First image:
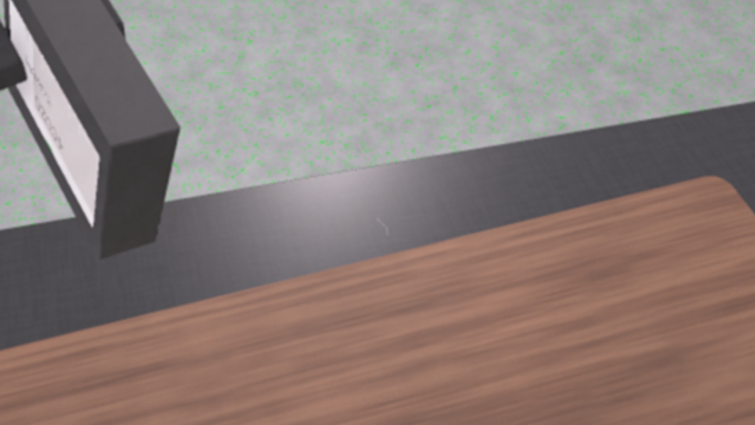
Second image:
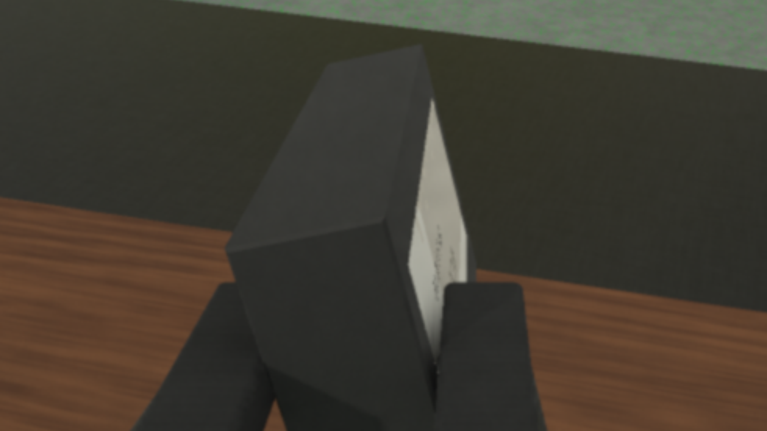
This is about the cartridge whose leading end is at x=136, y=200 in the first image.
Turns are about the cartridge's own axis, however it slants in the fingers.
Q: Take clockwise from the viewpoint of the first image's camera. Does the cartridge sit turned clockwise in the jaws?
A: yes
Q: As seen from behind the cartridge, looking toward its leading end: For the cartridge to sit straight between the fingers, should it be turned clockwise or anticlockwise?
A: clockwise
